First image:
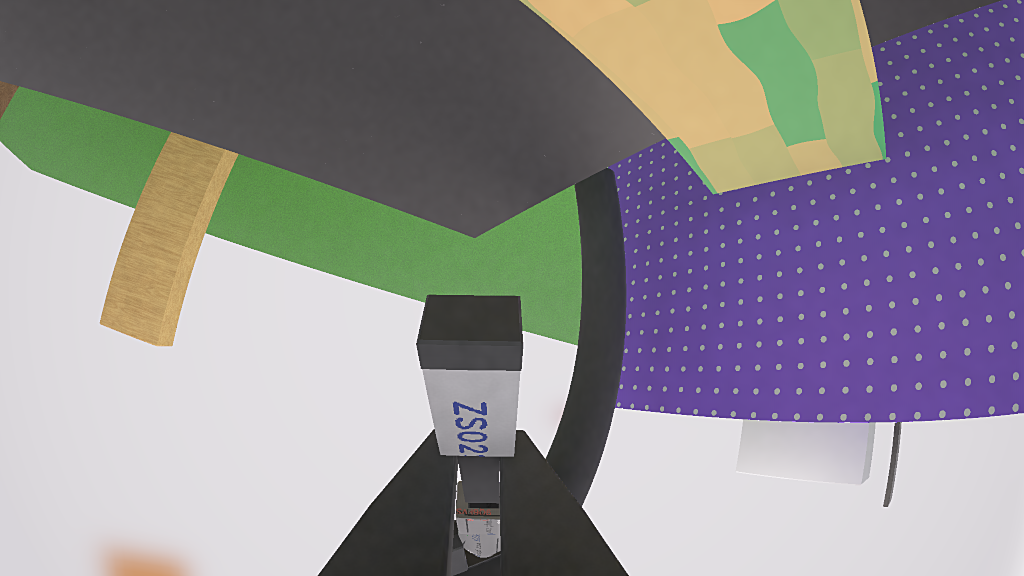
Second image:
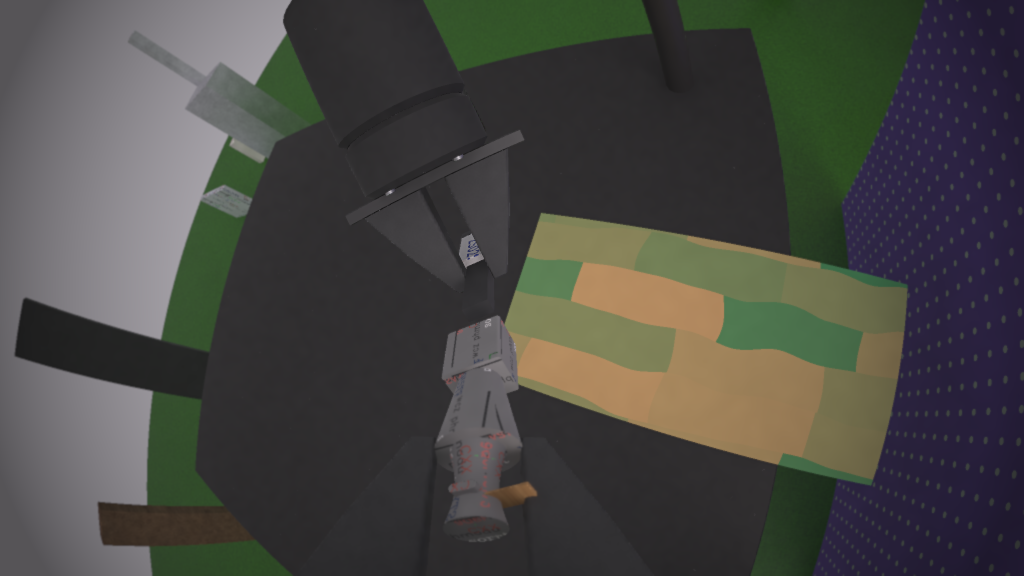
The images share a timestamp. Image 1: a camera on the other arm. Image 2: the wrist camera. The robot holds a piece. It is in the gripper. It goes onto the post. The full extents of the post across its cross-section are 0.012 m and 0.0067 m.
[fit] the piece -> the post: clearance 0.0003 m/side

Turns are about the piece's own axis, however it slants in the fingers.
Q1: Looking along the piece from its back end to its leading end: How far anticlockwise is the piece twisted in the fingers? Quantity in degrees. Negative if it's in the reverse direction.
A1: 25

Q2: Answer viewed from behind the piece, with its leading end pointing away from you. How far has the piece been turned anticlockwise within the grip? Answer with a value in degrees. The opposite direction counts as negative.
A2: 25

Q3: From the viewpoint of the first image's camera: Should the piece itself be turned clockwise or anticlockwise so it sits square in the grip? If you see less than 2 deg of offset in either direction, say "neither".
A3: anticlockwise

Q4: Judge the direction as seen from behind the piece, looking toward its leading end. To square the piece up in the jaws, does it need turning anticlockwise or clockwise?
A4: clockwise
